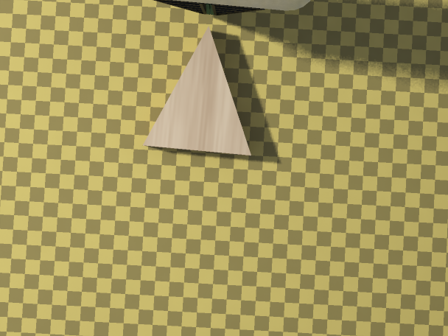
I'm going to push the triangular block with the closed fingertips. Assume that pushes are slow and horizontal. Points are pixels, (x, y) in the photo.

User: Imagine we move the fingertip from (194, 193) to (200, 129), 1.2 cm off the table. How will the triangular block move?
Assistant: It slides along with almost no turn.
